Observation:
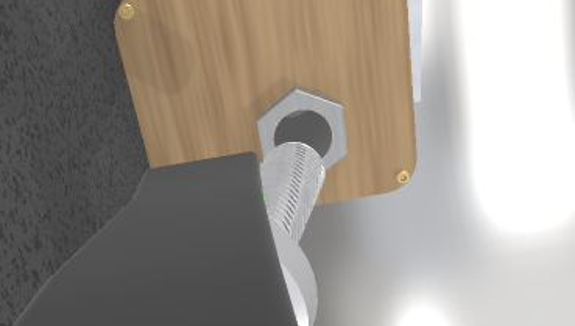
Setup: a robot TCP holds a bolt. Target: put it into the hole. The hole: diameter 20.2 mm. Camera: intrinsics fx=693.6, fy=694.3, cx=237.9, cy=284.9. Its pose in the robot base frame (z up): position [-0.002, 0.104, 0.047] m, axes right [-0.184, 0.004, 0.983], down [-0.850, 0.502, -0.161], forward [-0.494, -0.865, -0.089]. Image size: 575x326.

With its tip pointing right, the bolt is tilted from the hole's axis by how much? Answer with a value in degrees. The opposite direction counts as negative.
12

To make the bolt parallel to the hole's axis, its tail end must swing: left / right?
right

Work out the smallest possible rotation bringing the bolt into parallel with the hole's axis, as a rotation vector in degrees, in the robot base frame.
[13, 0, 6]

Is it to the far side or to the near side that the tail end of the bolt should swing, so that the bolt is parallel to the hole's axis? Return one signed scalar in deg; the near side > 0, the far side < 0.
-7

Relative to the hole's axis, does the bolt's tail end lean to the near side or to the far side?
near side

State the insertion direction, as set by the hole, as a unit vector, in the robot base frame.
[0.00, -1.00, 0.00]

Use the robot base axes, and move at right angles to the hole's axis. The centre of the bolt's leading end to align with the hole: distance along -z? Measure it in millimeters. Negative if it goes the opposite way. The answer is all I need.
-5.1

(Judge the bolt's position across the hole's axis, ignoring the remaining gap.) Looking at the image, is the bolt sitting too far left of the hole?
Yes

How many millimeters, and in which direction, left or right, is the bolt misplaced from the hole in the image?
5.1 mm, left
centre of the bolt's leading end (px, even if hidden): [294, 171]
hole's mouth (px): [302, 138]
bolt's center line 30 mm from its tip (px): [276, 203]
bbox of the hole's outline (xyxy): [273, 109, 332, 166]
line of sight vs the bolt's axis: 19°
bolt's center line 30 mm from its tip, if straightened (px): [302, 211]
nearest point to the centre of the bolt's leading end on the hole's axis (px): [310, 168]
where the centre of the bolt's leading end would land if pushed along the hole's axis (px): [288, 141]
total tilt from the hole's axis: 14°
